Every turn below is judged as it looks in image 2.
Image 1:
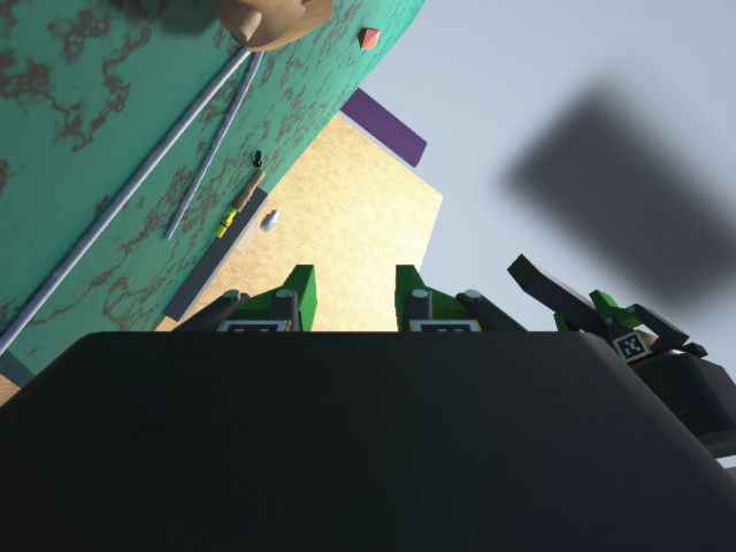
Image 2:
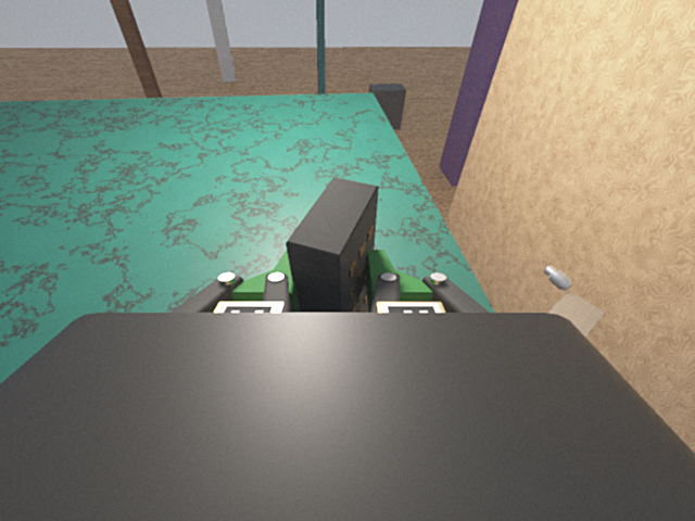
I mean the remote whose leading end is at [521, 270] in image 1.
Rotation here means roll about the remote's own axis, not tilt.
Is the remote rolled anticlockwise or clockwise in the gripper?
Clockwise
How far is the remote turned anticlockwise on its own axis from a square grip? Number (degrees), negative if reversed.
-20.3
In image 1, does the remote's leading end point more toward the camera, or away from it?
Toward
